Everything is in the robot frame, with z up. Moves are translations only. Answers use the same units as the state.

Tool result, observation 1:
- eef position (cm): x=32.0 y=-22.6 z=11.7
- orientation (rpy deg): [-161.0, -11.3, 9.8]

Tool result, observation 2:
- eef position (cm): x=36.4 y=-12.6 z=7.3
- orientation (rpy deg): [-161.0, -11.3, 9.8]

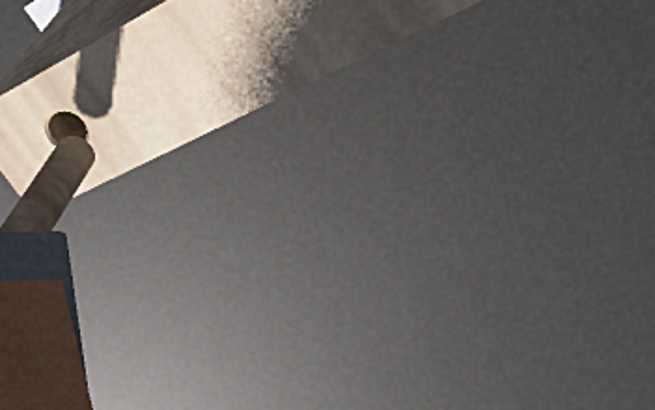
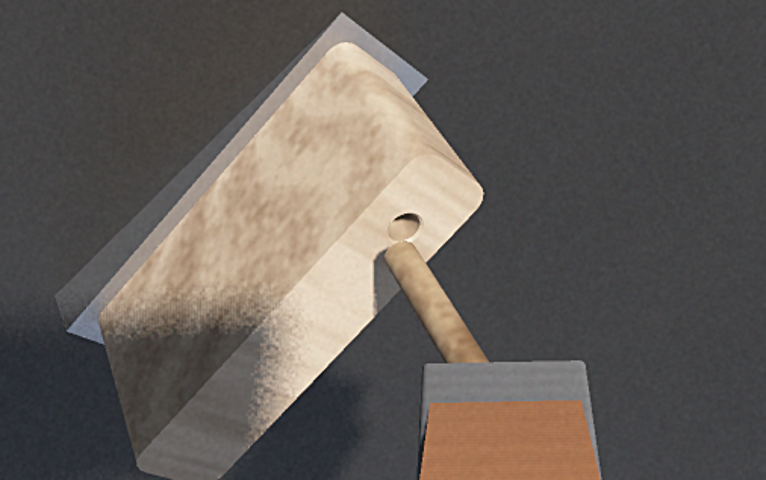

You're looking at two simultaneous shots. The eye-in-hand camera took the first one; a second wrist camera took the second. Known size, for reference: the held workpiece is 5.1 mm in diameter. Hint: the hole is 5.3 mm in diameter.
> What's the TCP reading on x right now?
36.4
